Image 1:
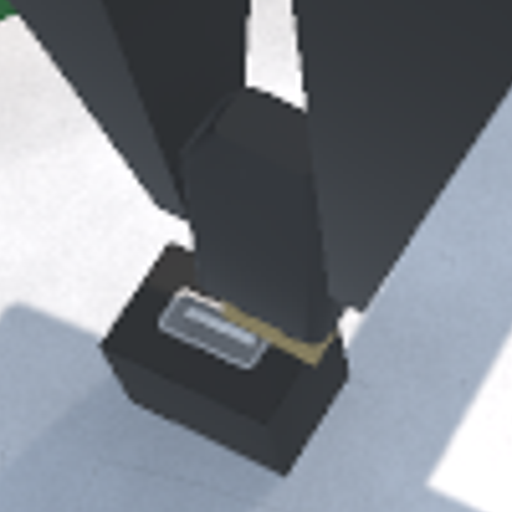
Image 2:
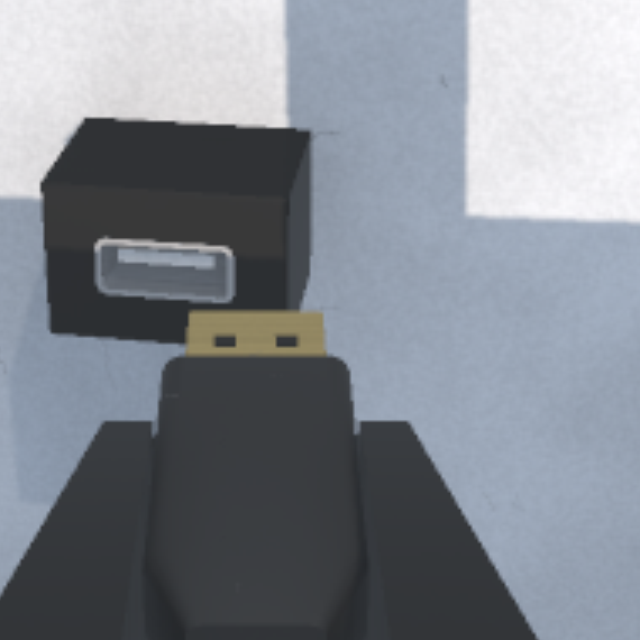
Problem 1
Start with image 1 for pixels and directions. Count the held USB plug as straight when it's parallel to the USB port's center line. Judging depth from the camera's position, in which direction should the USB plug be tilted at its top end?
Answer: Away from the camera's position
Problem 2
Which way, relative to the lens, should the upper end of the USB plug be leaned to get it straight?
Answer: Away from the lens
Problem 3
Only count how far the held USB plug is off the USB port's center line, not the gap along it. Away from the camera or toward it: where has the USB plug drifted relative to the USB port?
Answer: Toward it
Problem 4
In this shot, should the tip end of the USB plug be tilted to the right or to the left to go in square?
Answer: It should be tilted to the right.
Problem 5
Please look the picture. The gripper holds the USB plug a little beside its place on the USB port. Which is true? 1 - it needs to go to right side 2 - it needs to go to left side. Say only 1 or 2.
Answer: 2
